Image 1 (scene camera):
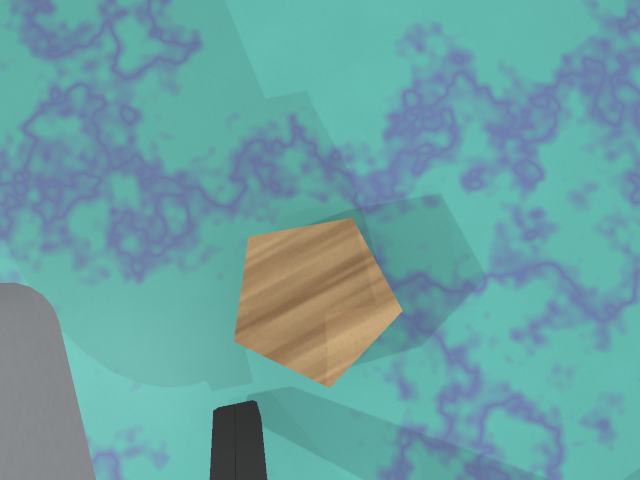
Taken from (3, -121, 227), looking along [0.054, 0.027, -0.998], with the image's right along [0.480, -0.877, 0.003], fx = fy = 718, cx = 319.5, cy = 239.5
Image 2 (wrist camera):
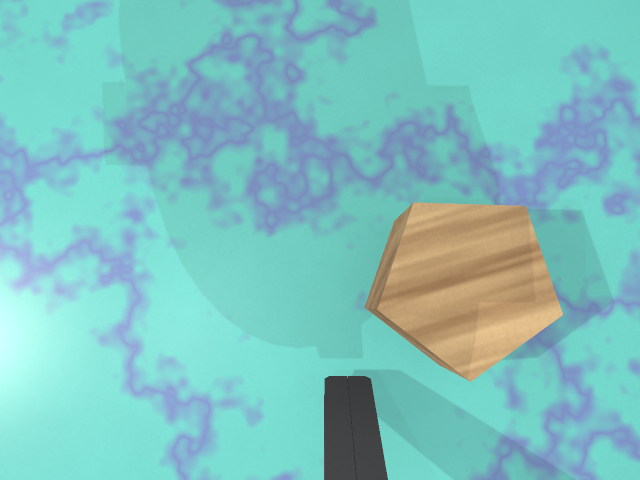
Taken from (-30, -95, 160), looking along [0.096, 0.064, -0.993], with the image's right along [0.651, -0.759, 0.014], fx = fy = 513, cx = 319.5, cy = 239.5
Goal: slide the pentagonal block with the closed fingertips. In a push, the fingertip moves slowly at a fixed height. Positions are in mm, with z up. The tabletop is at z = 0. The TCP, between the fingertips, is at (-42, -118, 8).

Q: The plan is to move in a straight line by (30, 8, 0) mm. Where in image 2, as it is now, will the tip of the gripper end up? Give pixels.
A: (390, 285)

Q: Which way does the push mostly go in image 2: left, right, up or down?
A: up

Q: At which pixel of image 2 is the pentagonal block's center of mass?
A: (453, 283)

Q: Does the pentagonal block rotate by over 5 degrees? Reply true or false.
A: true
